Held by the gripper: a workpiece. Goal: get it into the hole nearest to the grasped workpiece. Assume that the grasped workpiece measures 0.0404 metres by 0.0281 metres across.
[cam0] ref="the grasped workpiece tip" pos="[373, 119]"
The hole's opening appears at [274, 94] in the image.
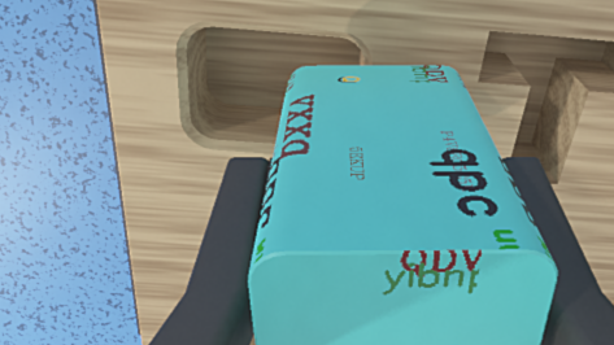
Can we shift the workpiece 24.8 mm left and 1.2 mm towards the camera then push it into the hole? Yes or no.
No. Turn the workpiece 5° clockwise, as seen from its back end. Then make that move, and slide it straight in.
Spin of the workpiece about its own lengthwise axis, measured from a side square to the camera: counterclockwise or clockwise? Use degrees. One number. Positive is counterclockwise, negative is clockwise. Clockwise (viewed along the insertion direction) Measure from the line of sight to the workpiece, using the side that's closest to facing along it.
-8
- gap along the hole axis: 8.2 mm
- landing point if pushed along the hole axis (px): [372, 104]
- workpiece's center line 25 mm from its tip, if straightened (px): [381, 178]
